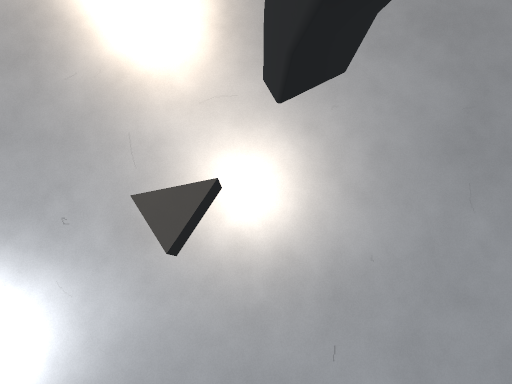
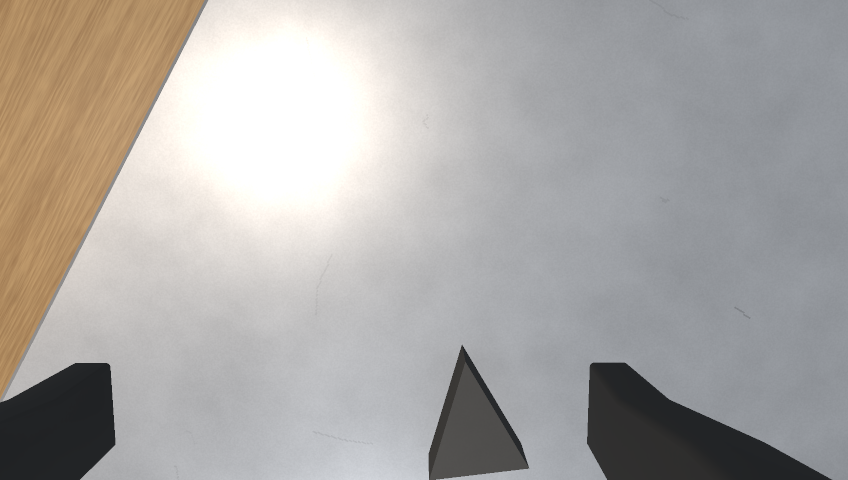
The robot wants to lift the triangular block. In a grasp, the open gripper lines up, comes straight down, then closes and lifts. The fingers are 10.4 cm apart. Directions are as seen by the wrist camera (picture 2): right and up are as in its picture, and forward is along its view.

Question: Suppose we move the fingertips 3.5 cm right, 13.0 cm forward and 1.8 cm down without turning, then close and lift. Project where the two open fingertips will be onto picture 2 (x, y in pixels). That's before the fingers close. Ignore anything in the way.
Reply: (343, 373) and (599, 373)

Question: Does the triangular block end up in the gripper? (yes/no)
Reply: yes
